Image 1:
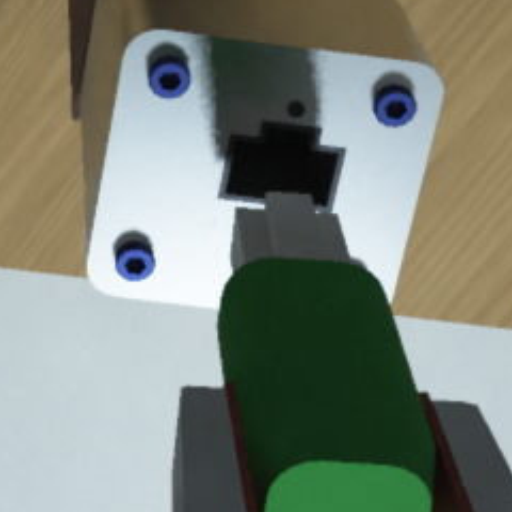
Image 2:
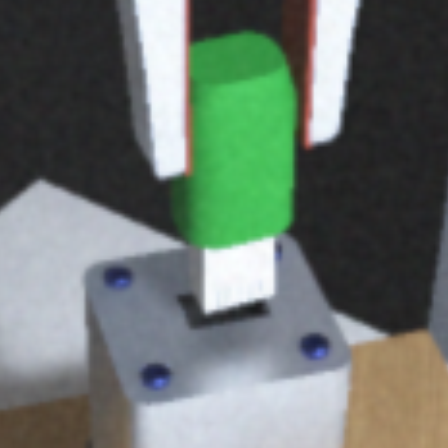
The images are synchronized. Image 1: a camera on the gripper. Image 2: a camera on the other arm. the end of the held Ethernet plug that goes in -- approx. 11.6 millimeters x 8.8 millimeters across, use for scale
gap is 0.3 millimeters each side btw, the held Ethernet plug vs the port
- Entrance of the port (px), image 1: (281, 173)
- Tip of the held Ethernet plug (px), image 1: (282, 234)
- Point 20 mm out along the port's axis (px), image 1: (309, 273)
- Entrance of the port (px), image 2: (223, 305)
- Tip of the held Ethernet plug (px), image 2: (231, 291)
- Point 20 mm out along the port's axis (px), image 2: (226, 210)
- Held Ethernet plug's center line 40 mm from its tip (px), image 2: (232, 82)
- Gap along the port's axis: 6.4 mm
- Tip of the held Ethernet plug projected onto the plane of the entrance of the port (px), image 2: (230, 321)
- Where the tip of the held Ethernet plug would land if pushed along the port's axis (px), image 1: (274, 203)

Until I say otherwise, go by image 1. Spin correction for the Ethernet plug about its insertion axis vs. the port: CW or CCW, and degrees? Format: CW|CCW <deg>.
CW 4

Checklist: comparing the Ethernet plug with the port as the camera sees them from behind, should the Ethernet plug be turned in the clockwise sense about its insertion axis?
Yes

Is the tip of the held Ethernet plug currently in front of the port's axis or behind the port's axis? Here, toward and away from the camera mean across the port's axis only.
Behind

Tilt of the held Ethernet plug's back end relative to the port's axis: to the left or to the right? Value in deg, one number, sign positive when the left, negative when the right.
+1

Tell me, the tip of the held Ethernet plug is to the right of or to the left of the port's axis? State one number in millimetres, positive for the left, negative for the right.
+1.7

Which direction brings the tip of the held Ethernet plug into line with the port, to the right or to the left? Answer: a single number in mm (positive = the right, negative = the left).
+1.7

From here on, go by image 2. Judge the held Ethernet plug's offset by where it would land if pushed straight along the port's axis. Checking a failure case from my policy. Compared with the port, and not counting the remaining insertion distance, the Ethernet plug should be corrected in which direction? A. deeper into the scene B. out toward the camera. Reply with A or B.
A

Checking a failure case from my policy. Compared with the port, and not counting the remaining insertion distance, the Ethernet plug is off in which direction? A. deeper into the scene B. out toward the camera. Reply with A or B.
B
